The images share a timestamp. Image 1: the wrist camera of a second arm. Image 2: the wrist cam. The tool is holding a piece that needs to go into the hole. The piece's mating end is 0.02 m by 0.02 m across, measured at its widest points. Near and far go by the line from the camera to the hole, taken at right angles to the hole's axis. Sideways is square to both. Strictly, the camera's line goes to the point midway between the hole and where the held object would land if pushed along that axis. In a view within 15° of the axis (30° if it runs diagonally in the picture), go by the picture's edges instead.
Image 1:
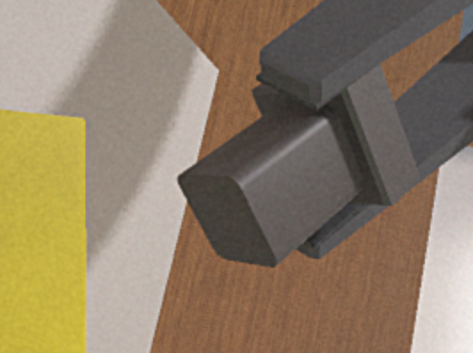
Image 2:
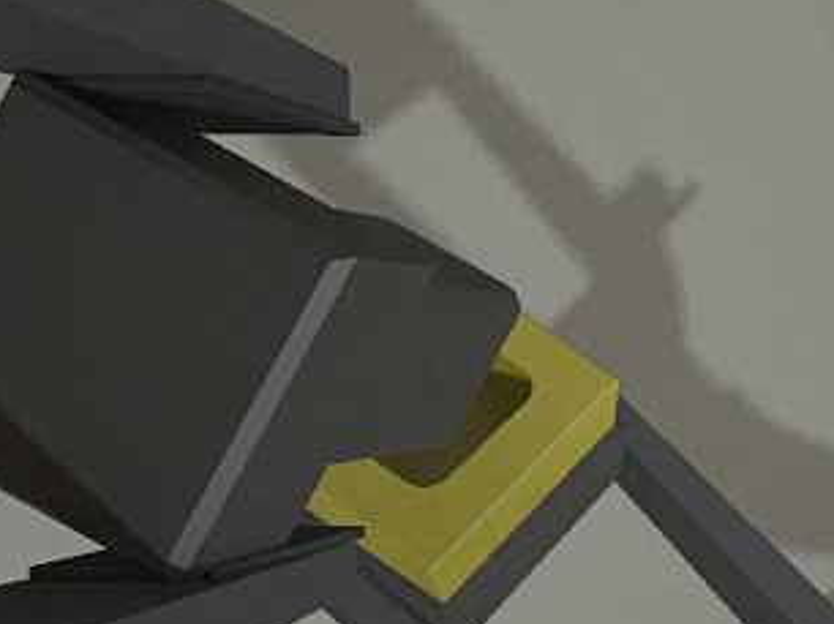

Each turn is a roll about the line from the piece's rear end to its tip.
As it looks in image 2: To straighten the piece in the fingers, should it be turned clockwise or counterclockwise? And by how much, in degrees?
Counterclockwise, 29°
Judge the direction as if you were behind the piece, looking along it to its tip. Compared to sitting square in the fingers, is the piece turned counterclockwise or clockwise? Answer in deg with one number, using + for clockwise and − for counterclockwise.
29
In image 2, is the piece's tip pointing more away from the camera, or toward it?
Away
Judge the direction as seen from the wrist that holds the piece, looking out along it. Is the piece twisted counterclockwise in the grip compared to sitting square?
No
